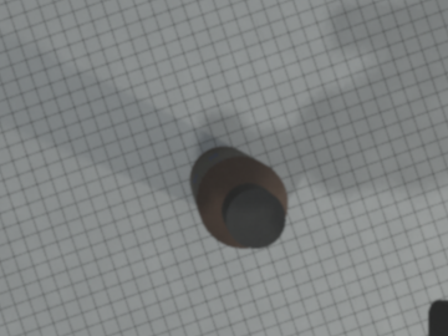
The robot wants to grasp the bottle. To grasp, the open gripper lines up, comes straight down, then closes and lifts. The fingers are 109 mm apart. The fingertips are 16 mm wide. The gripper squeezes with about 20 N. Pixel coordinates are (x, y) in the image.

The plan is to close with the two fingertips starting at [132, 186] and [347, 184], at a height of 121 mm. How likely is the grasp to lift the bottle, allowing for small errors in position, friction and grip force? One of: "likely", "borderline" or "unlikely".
borderline
